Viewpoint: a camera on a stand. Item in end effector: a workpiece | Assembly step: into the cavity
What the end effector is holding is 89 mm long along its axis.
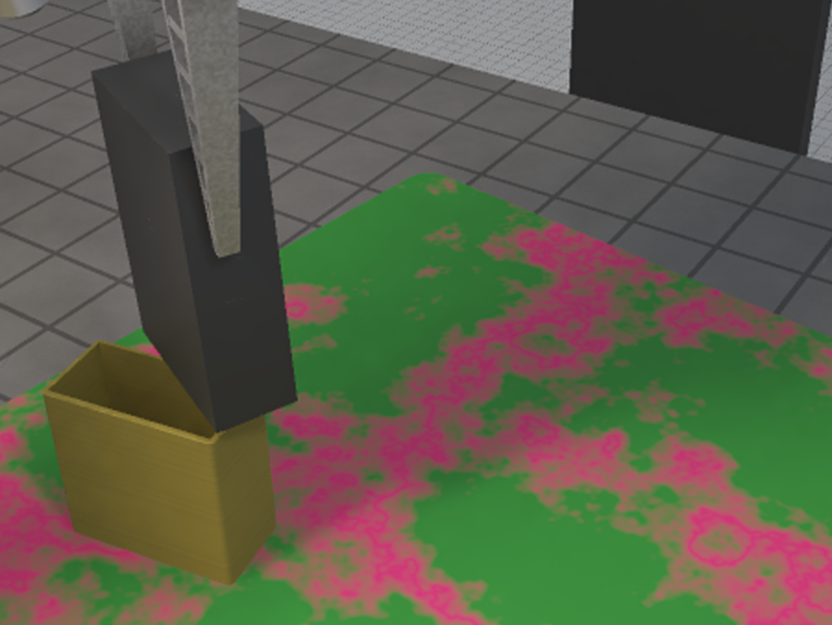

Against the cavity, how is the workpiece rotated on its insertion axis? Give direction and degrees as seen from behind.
Clockwise 34.9°

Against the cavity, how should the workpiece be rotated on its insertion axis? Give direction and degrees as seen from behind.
Anticlockwise 34.9°

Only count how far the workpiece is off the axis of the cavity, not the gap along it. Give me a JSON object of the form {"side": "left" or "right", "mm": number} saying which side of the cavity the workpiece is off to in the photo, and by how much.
{"side": "right", "mm": 20.3}

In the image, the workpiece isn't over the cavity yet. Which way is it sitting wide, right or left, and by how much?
Right, 20.3 mm

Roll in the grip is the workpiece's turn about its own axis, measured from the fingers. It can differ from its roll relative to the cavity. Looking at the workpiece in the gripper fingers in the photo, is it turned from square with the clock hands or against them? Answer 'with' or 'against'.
against

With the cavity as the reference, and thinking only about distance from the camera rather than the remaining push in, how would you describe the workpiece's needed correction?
Further from the camera

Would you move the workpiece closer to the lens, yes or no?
No

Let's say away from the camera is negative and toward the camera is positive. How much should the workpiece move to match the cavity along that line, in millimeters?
-9.2 mm

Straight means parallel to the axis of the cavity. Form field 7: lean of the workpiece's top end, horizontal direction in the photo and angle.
Left, 1.6°

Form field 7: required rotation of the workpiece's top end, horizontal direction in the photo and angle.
Right, 1.6°
